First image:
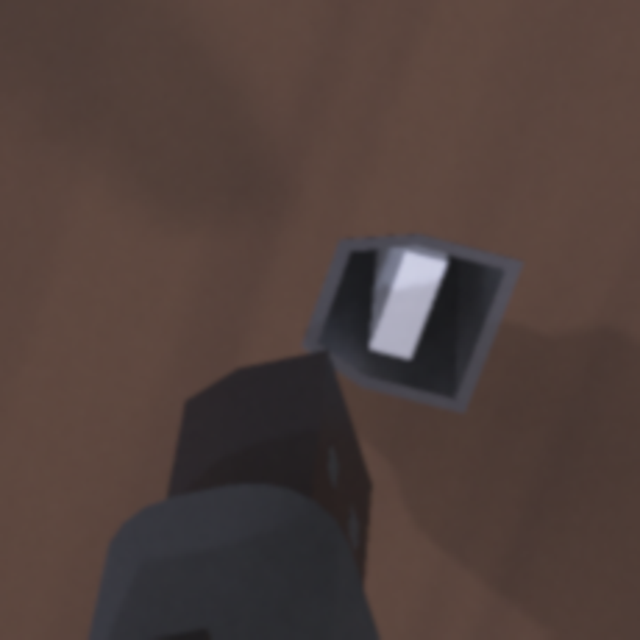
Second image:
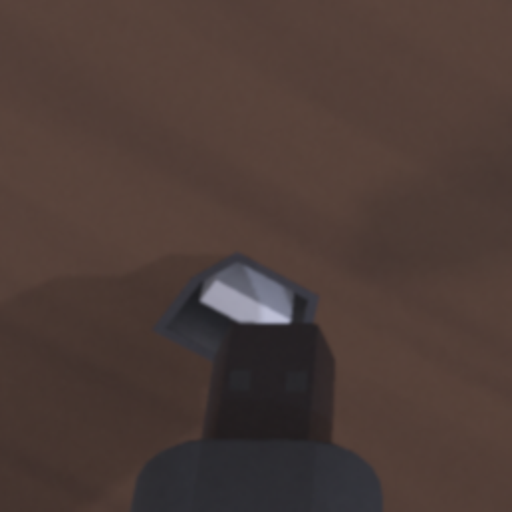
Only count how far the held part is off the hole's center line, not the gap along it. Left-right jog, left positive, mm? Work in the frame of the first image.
-5.9 mm
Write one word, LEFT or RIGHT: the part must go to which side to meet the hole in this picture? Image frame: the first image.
RIGHT
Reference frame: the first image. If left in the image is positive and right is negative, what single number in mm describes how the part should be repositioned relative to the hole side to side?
-5.9 mm
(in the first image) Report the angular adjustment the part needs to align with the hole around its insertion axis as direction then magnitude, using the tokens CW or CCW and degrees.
CW 32
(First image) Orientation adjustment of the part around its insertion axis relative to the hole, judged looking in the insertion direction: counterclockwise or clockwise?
clockwise
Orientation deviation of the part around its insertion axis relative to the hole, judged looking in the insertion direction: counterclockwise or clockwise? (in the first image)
counterclockwise
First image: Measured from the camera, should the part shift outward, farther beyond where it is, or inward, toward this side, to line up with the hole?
Outward
